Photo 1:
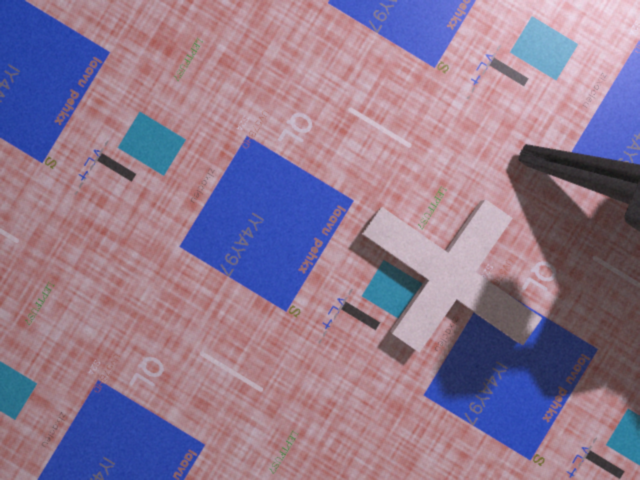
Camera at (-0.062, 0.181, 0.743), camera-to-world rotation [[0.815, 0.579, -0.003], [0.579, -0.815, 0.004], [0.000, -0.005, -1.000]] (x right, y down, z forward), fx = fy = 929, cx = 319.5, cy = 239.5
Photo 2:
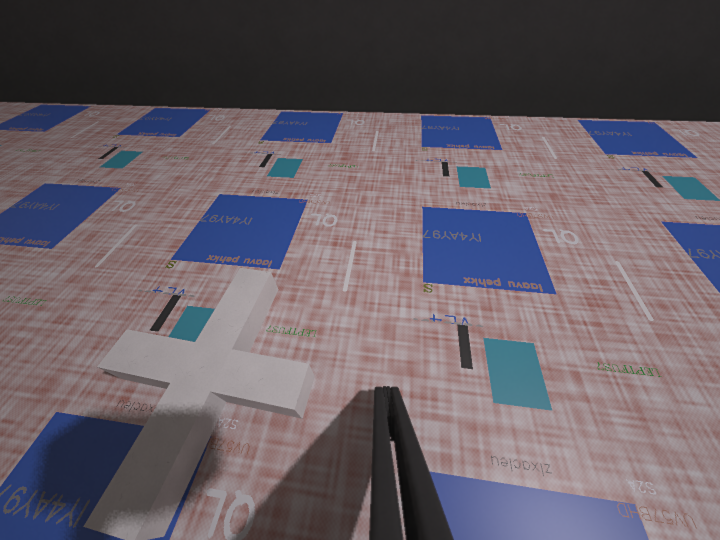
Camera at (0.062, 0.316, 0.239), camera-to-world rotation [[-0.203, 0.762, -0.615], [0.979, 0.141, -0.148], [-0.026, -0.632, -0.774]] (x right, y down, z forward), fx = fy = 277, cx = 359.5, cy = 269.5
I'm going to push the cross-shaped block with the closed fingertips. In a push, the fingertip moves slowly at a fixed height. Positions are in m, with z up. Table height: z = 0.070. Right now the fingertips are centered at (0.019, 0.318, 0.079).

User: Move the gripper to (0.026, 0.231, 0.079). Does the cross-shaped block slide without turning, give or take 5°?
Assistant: Yes.

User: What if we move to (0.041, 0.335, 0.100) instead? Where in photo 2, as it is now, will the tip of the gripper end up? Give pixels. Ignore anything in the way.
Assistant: (420, 444)

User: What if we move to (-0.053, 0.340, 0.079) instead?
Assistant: (433, 293)

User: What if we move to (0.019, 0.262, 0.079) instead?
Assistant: (289, 376)
